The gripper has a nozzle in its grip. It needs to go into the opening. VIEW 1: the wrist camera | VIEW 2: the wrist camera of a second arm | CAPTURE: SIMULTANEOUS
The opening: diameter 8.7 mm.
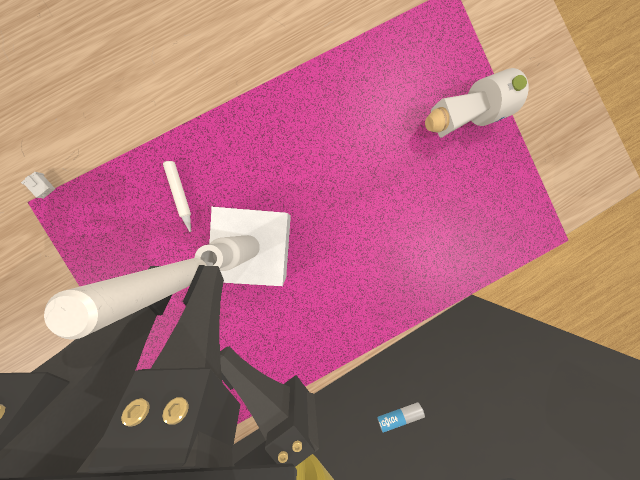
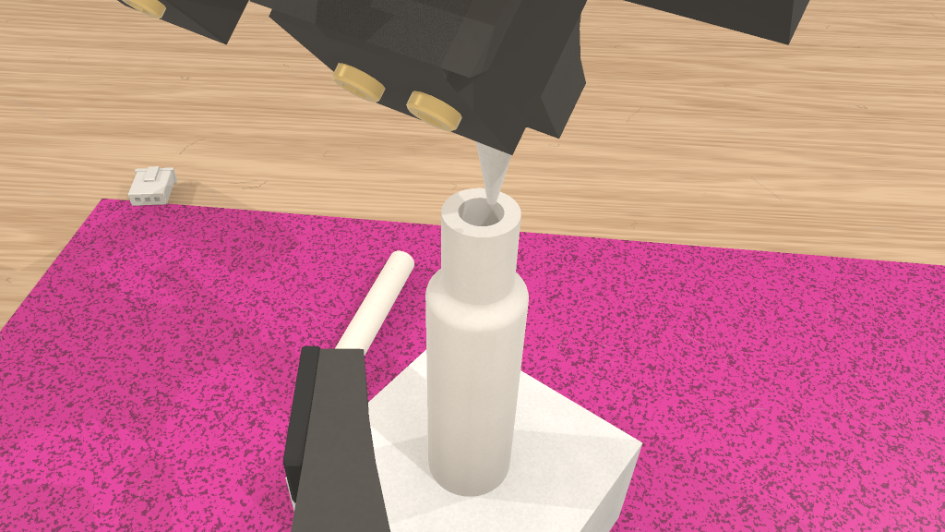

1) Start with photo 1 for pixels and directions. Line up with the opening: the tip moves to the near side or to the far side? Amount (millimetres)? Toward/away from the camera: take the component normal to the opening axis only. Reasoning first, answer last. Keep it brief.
Photo 1: tip at (211, 264), opening at (208, 258)
Photo 2: tip at (492, 201), opening at (481, 211)
Let g be the gap along the axis, d the offset away from photo 1's camera, and s the offset downward in photo 1
s ≈ 3.2 mm
In photo 1 it looks -0.4 mm out along the axis: 0.4 g + 0.92 d - 0.03 s = -0.4
In photo 2 it looks 1.9 mm out along the axis: 0.79 g + 0.13 d - 0.6 s = 1.9
Solving: g = 5.3 mm, d = -2.6 mm
Answer: 2.6 mm to the far side
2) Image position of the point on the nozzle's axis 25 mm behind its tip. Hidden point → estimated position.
(186, 273)
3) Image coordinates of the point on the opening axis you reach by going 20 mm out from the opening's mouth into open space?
(190, 264)
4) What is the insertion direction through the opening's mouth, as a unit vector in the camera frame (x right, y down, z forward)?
[-0.06, -0.04, 1.00]
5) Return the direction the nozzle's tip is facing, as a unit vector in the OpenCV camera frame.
[-0.06, -0.04, 1.00]
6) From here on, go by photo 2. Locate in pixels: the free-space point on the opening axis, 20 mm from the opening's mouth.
(485, 118)
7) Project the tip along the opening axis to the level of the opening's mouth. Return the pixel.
(490, 224)
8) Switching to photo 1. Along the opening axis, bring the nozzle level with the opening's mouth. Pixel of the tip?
(215, 262)
